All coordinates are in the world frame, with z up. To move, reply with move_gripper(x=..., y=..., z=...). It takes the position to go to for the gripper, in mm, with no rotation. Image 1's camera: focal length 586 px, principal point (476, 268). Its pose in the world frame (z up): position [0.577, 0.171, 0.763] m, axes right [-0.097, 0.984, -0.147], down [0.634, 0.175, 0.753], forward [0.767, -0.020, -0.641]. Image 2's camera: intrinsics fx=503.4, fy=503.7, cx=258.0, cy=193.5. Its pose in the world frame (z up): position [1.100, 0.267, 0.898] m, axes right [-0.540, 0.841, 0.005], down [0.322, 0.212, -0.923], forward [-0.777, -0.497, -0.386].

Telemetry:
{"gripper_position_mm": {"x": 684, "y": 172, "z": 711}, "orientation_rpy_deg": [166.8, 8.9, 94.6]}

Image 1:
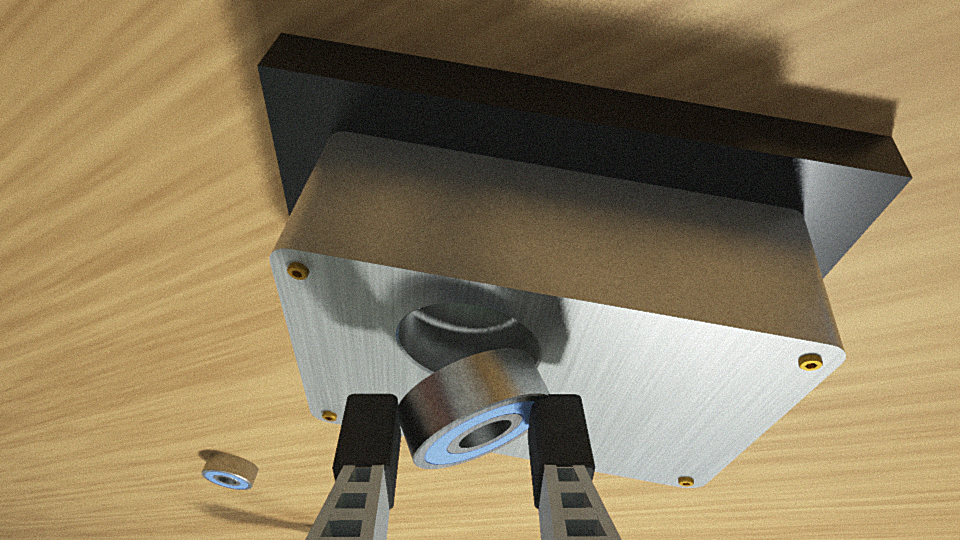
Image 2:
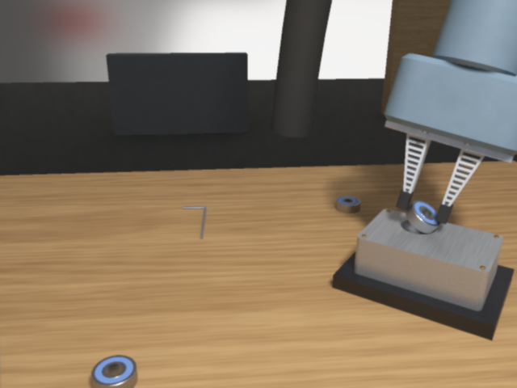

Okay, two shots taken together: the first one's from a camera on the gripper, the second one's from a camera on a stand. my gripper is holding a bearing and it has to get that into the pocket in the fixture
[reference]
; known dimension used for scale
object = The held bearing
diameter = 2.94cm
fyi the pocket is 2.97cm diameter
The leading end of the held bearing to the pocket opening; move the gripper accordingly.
move_gripper(x=681, y=171, z=703)
